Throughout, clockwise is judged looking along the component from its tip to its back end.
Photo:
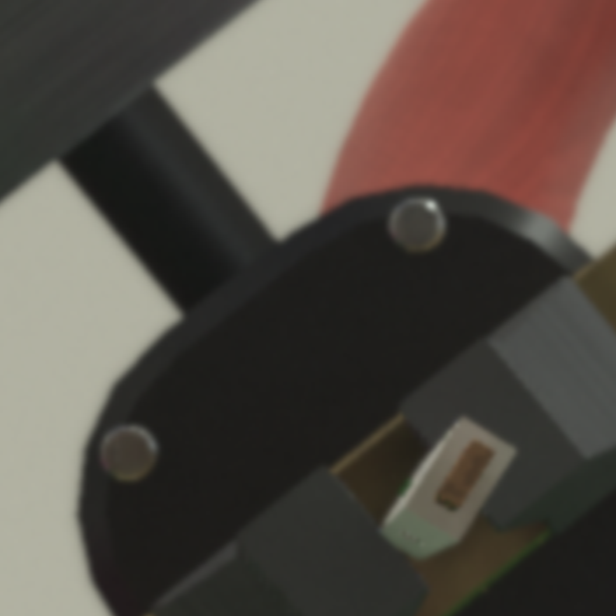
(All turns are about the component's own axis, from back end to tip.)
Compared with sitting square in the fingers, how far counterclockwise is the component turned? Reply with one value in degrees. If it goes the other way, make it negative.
18.4

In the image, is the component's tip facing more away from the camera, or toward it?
Toward

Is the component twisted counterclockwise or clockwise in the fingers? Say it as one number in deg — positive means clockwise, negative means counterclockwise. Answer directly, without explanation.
-18.4
